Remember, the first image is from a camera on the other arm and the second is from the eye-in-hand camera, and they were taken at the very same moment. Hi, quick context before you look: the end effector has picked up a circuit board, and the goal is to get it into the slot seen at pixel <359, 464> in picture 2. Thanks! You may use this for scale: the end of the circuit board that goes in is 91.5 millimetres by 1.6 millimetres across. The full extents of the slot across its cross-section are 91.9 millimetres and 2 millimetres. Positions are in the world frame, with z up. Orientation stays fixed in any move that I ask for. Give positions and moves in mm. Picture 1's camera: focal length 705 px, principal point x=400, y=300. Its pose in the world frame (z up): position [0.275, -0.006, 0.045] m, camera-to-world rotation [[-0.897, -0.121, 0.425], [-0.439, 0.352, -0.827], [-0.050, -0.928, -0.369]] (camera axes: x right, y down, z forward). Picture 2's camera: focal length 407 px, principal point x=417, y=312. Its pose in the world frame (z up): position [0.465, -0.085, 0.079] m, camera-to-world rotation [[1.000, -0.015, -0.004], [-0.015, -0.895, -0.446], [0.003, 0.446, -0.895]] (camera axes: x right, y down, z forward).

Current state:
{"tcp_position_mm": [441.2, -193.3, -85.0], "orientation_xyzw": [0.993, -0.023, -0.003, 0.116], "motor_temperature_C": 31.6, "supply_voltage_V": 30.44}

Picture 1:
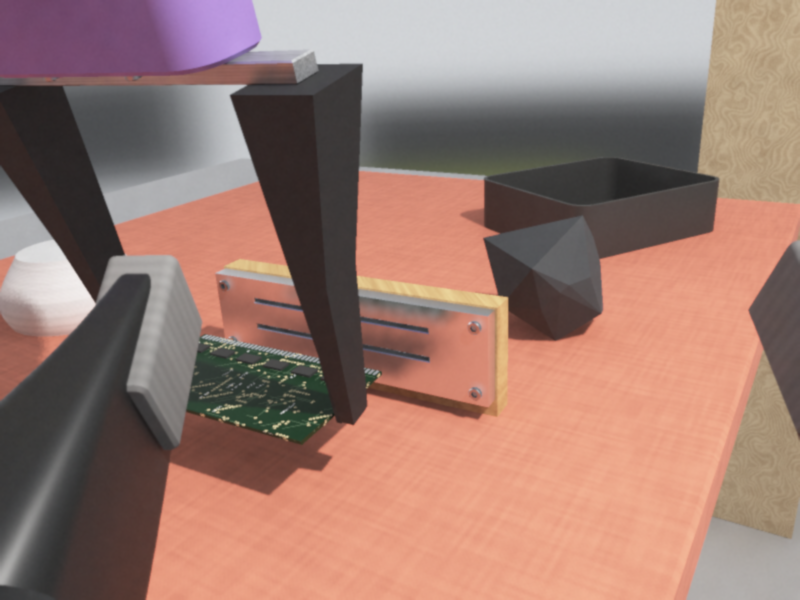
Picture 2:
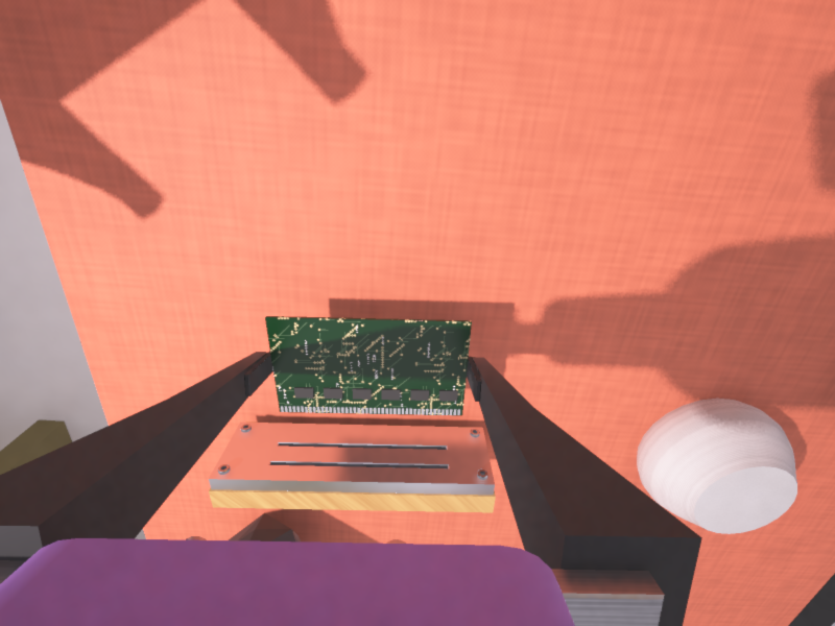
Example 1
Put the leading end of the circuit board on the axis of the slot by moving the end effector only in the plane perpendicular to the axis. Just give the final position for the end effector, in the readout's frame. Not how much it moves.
[435.2, -193.0, -77.7]
